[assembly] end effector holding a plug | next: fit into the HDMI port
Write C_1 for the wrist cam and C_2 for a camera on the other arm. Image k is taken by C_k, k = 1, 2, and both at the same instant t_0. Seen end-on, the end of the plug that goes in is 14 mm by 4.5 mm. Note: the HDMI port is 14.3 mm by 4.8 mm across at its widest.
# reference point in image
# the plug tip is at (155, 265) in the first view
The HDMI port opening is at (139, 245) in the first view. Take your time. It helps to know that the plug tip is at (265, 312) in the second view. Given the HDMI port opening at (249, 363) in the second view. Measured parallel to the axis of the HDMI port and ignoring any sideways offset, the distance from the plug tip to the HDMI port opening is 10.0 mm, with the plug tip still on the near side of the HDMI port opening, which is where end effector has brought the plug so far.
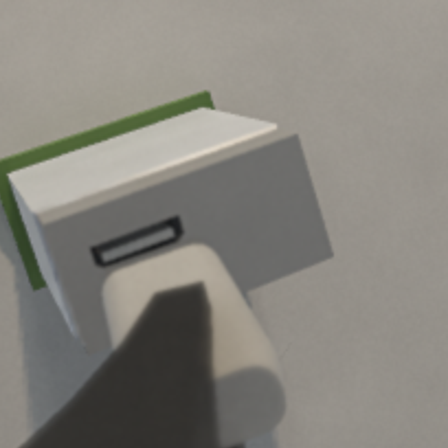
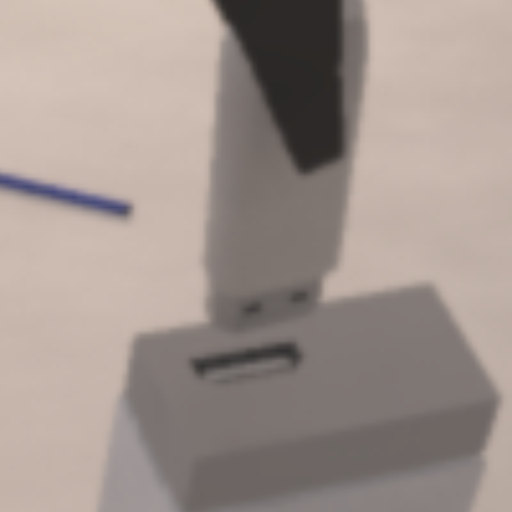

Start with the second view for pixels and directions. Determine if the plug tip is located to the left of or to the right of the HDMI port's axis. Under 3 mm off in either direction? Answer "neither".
neither

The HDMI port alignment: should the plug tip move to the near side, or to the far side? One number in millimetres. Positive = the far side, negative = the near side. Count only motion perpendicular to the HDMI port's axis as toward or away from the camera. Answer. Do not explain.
1

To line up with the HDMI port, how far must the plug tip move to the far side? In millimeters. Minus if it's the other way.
1

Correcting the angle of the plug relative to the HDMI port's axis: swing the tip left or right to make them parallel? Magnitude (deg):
Left, 3.8 degrees

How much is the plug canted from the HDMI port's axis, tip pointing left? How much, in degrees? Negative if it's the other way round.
-3.8

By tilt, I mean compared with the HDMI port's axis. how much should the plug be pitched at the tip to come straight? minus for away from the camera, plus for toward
+6.5°

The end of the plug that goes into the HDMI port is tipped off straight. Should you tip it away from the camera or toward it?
toward
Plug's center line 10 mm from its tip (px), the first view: (164, 287)
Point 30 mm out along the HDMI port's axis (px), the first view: (185, 288)
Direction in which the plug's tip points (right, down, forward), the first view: [-0.24, -0.16, 0.96]
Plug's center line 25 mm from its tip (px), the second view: (281, 168)
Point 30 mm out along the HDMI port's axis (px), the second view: (288, 181)
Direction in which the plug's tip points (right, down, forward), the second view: [0.05, 0.68, 0.74]
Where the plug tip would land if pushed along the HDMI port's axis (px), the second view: (252, 370)
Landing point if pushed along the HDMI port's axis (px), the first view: (142, 252)

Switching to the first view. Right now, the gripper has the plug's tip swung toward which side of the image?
Right

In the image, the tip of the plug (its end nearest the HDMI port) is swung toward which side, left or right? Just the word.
right
